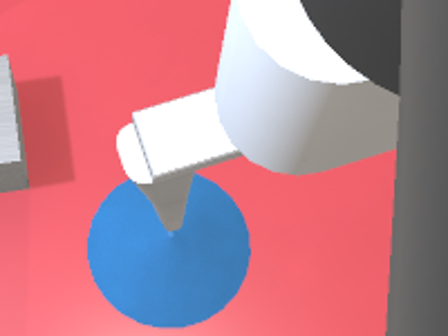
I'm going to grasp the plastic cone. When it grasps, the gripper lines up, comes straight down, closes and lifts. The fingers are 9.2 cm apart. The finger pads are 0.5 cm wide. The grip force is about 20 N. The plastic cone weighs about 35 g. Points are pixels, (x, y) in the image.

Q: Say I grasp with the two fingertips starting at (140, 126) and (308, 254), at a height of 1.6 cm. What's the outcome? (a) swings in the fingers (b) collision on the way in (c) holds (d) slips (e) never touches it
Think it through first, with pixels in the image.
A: Way in: clear.
Between the pads: nothing. They close 1.1 cm short of it.
Answer: e
